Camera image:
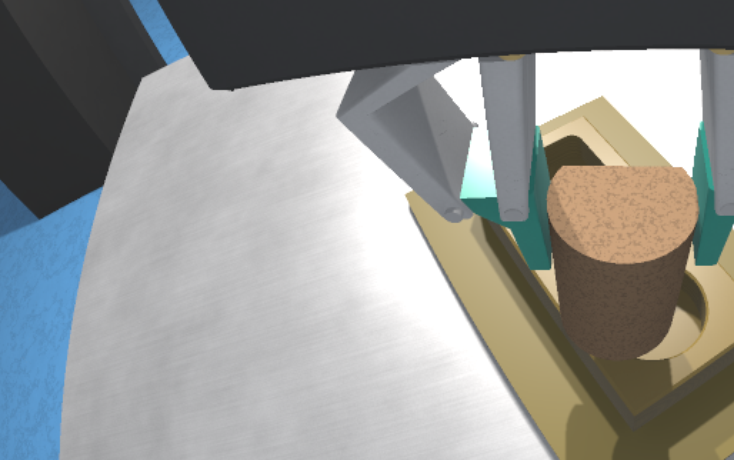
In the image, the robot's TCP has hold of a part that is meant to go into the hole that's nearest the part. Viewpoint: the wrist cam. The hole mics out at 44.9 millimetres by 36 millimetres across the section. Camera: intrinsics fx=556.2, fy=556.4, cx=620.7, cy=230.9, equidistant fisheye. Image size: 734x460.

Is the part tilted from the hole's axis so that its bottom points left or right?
Left

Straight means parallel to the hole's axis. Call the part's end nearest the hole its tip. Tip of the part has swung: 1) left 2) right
1

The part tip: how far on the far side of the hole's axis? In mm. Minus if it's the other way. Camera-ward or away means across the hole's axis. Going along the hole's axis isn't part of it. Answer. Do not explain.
-11.4

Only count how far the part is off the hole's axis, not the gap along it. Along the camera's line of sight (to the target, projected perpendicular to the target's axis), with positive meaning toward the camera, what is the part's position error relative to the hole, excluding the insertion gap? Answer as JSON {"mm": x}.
{"mm": 11.4}

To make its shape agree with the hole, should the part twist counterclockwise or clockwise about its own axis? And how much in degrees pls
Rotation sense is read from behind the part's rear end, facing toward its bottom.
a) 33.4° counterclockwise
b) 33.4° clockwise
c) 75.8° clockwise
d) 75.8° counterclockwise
a

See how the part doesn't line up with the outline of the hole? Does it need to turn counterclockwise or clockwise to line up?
counterclockwise

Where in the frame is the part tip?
[616, 308]

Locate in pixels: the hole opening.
[651, 307]

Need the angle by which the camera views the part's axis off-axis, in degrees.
27.5°

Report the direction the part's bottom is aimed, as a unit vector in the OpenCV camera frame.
[-0.03, 0.58, 0.81]

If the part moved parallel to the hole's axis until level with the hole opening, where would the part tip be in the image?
[617, 332]

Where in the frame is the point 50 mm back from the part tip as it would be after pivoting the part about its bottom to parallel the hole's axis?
[614, 231]
